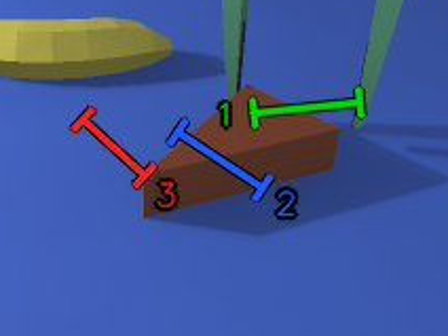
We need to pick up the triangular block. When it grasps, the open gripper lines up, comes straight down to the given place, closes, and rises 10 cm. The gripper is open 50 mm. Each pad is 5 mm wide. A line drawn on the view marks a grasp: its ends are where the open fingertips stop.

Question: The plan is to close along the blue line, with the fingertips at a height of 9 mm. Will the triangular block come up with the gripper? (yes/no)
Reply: yes
